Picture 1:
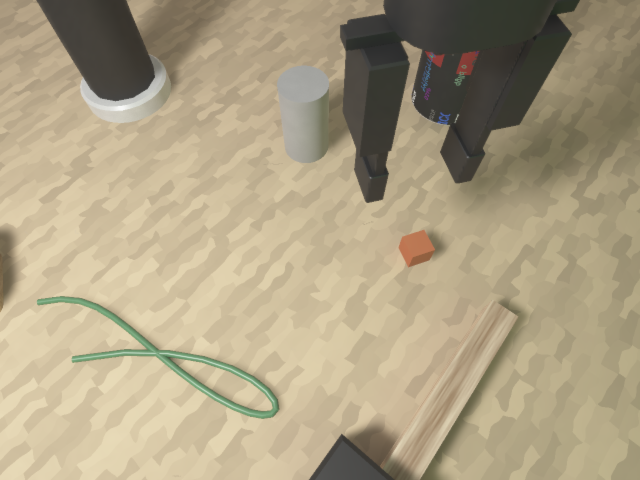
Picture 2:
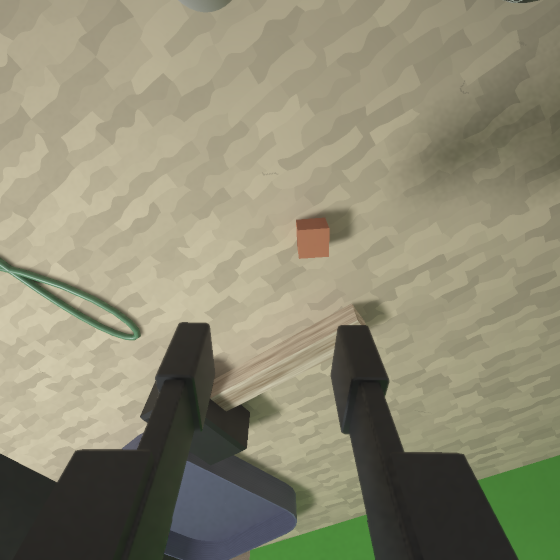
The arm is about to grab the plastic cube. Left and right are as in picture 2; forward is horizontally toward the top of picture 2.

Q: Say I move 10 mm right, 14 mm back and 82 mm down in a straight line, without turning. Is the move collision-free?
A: Yes.
